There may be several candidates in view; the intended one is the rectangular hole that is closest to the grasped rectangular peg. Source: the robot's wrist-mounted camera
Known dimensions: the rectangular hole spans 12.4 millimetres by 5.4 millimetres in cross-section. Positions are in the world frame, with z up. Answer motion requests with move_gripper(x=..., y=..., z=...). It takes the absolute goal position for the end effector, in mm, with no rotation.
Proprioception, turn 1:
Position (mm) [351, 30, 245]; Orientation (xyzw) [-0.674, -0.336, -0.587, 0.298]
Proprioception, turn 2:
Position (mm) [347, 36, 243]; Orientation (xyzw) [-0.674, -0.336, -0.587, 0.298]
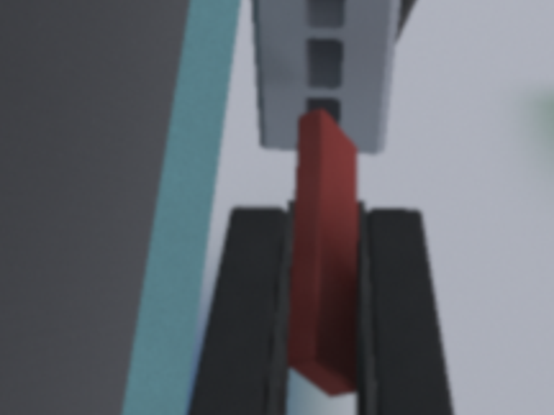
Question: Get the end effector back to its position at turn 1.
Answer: move_gripper(x=351, y=30, z=245)
